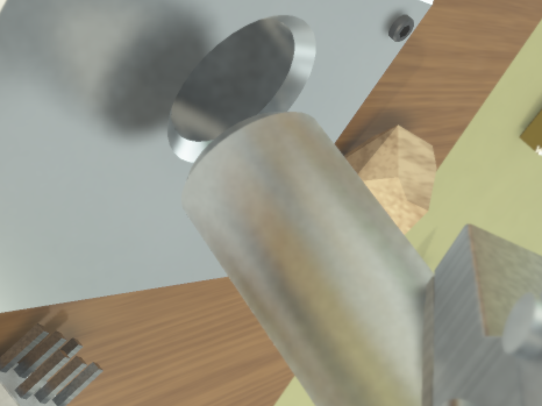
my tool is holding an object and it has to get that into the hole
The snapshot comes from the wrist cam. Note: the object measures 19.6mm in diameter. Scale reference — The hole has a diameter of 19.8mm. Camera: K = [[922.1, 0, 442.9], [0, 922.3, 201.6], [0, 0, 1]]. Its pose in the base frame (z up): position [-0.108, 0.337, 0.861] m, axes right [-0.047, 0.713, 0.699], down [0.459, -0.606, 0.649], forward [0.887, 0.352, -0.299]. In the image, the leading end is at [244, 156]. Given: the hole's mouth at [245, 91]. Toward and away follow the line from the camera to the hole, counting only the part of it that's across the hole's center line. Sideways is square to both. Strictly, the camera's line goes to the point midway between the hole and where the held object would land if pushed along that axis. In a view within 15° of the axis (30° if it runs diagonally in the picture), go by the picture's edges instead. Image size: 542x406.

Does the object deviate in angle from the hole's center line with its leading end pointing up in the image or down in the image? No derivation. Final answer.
up
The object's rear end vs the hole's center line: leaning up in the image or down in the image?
down
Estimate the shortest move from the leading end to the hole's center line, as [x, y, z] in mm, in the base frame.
[0.0, 6.1, 0.0]
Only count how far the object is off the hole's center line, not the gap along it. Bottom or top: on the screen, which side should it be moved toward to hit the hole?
top
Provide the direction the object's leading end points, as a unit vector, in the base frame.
[-0.02, 0.14, -0.99]
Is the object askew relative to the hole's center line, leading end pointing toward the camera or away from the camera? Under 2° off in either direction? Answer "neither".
neither
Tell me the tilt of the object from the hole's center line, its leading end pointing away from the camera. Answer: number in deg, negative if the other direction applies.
1
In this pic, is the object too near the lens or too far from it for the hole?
Too near
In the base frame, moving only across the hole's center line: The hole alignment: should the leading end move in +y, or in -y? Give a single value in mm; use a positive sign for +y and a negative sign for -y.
6.1
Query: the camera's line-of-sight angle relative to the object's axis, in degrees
61°
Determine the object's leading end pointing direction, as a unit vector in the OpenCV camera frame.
[-0.59, -0.74, 0.33]
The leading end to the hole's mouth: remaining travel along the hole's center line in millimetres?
7.5 mm
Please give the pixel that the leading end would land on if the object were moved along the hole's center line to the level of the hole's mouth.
[207, 118]
